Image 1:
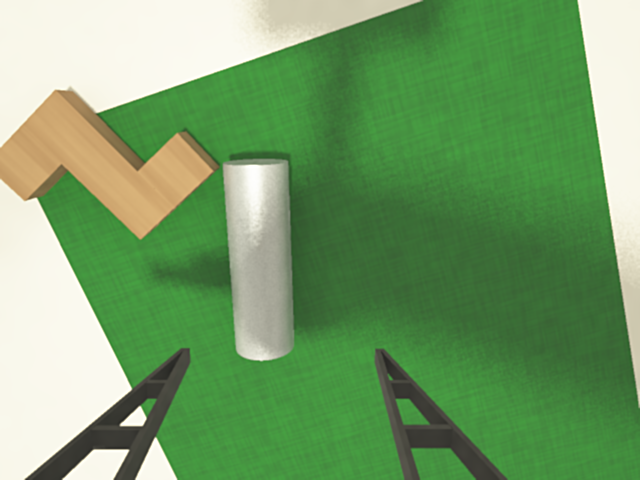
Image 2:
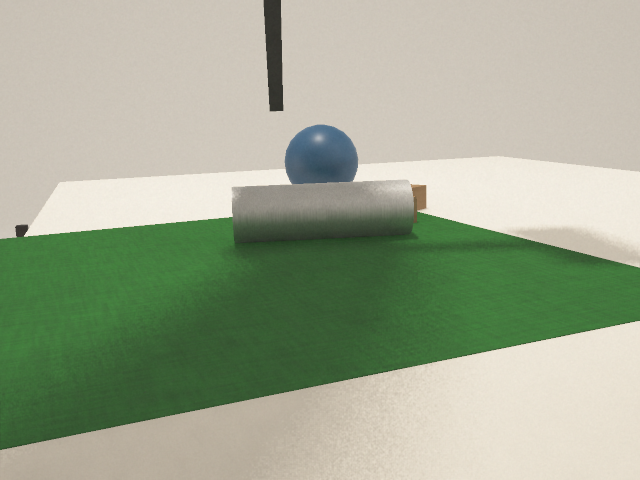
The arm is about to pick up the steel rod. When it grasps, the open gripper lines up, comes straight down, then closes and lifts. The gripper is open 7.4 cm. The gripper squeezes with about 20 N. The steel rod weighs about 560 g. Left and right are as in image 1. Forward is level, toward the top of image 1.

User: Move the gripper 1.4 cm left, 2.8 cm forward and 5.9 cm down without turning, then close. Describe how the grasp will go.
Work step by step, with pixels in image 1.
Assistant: Open fingertips: (188, 246) and (333, 247)
Their height above the table: 1.1 cm
Way in: clear.
The fingers overlap it by 2.0 cm from their tips.
Width at the pads: 3.0 cm
Once gripped, the pads press on it head-on.
Weight: about 560 g
Center of mass: (260, 258), 0.5 cm horizontally from the middle of where it's gripped
The pads can hold that.
Answer: It's held firmly, and lifts cleanly.
